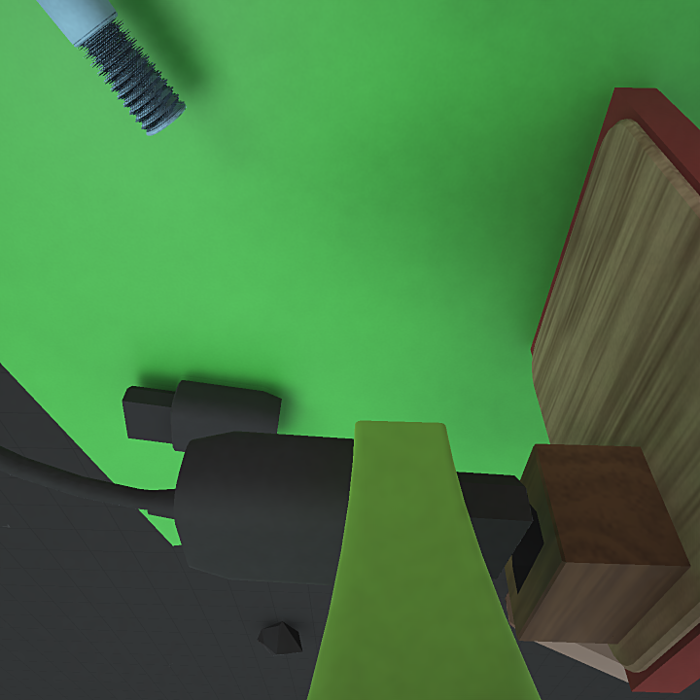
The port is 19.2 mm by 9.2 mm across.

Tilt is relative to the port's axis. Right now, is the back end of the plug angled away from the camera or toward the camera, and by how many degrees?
Toward the camera, 3.1 degrees
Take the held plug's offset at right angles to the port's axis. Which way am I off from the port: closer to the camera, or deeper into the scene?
Closer to the camera.
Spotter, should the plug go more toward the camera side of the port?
No
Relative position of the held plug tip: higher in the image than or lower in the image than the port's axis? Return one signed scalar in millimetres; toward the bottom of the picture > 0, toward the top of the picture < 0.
-3.1
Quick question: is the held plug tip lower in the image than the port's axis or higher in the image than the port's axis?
higher
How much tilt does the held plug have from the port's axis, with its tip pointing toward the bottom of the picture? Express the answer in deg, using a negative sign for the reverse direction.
1.6
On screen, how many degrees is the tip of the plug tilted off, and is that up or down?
1.6°, down
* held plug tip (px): (509, 524)
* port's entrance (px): (524, 545)
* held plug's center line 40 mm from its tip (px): (242, 507)
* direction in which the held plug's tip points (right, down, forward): [1.00, 0.07, 0.03]
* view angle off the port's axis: 73.8 deg
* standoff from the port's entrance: 6.7 mm
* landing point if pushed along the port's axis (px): (554, 525)
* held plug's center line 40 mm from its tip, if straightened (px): (243, 516)
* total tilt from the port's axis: 3.5 deg
